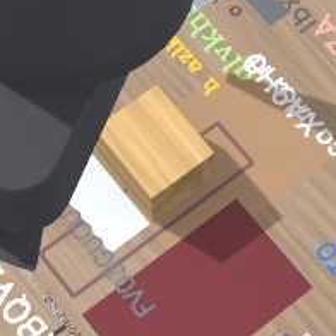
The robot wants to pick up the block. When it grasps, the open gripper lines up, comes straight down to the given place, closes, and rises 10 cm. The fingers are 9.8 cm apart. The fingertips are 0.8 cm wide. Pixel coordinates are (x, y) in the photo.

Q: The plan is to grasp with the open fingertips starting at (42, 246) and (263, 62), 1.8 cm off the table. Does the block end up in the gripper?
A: Yes
